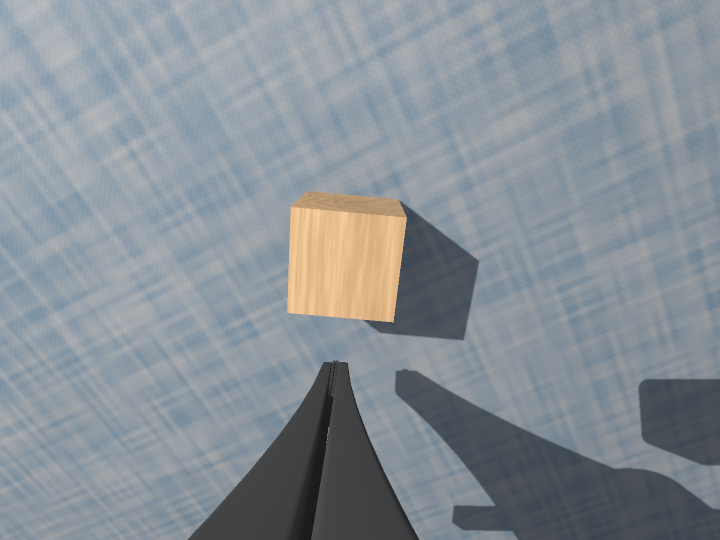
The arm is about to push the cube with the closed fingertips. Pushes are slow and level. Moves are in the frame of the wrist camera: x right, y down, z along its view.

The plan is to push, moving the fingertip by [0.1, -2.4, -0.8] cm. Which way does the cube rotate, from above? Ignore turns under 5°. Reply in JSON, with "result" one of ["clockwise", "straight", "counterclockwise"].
{"result": "straight"}

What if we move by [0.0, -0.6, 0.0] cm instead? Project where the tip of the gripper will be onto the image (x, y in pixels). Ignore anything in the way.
[336, 355]

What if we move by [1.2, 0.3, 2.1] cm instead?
[372, 368]
